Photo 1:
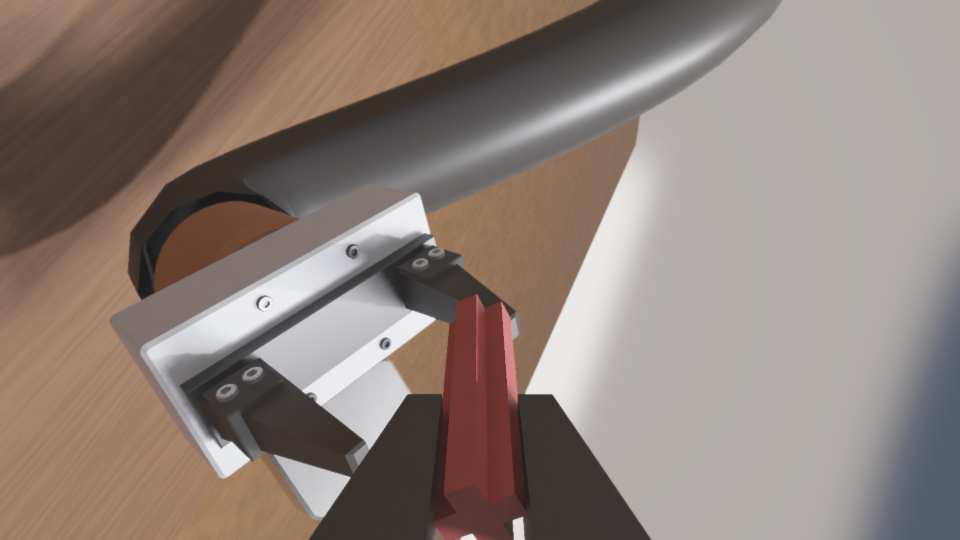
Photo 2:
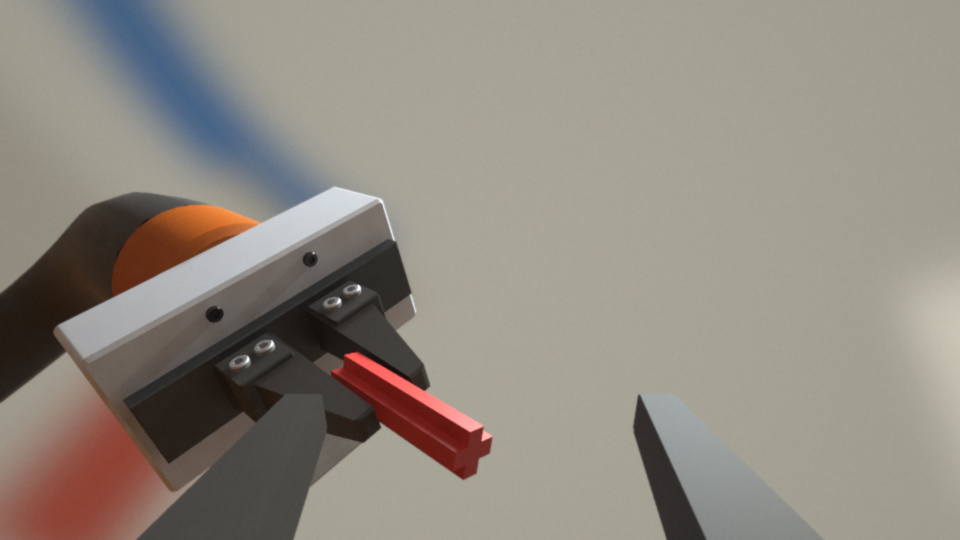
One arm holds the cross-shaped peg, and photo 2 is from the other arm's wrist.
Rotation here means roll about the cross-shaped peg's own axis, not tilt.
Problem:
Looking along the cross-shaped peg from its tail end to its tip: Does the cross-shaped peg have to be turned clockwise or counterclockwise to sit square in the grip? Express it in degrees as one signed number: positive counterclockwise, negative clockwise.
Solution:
-26
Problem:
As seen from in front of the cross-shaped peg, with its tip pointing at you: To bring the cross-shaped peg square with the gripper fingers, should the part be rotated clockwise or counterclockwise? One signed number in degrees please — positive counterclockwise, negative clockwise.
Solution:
26
